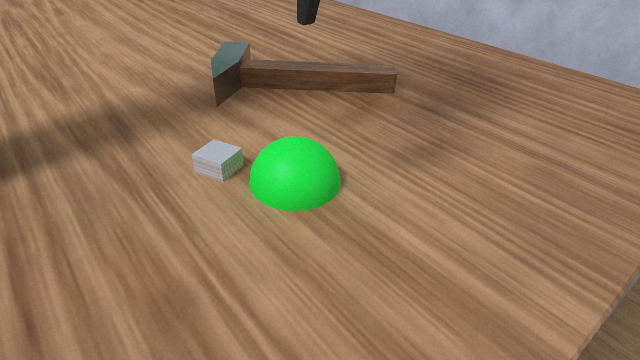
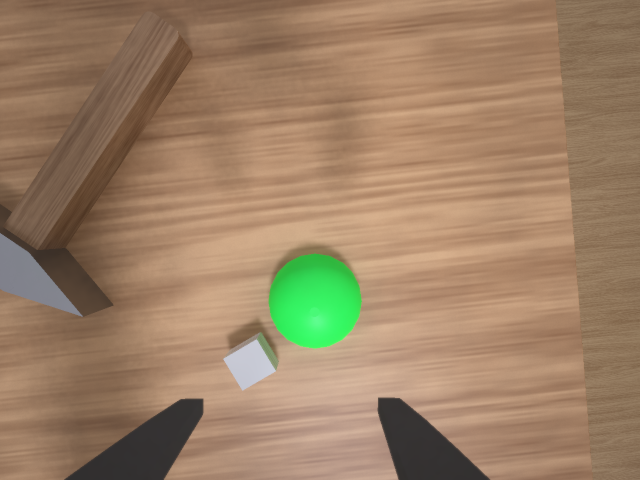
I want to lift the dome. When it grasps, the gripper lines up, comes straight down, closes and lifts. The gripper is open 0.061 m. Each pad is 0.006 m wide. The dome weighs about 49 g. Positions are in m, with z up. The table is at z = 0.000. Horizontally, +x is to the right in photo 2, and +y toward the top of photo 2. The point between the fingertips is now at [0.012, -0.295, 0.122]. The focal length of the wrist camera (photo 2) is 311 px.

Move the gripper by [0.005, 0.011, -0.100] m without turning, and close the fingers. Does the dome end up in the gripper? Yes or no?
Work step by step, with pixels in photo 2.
Open fingertips: [266, 304] and [357, 303]
Their height above the table: 0.022 m
Way in: clear.
The fingers overlap it by 0.012 m from their tips.
They meet a corner or a slope.
That's too steep for friction to hold.
Answer: No

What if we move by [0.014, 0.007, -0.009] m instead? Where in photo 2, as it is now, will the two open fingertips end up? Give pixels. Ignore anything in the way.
[248, 373] and [409, 372]

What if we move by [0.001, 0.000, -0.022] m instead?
[224, 375] and [369, 374]

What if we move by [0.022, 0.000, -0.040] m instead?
[280, 357] and [407, 357]

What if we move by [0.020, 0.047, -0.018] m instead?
[267, 264] and [419, 264]
